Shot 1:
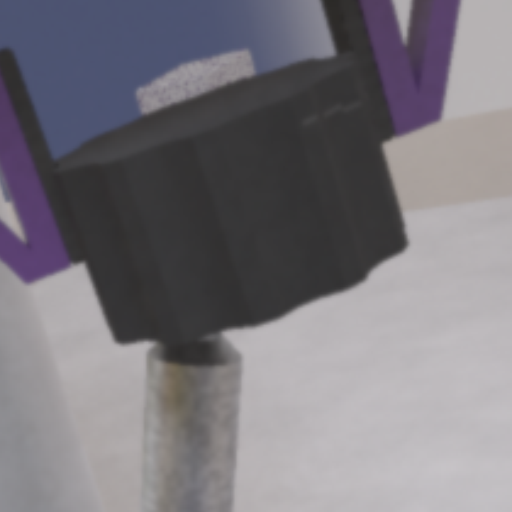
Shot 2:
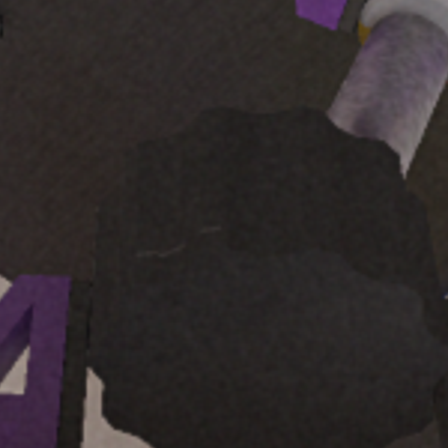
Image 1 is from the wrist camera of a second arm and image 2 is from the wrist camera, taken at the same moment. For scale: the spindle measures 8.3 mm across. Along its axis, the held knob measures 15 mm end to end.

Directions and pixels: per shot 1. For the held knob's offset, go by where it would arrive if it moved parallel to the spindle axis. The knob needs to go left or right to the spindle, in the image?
Left
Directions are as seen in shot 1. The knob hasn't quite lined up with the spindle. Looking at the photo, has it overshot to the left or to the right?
It has overshot to the right.
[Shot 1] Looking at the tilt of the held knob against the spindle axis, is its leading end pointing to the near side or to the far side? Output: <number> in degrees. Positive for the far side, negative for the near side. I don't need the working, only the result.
5
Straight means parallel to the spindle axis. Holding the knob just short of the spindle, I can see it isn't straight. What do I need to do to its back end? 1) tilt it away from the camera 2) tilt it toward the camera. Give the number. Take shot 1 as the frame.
1
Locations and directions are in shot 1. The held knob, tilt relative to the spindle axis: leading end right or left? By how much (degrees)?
21° right
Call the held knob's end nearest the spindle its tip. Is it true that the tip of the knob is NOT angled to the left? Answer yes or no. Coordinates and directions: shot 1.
yes
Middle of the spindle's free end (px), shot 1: (195,334)
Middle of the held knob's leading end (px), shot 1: (254,281)
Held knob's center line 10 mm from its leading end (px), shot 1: (217,168)
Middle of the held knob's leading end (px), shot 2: (259,228)
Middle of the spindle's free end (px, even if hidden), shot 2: (328,220)
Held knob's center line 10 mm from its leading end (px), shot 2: (264,323)
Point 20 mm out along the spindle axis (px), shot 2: (246,392)
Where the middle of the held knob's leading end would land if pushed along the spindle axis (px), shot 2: (279,191)
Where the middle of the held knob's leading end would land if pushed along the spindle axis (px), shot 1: (250,337)
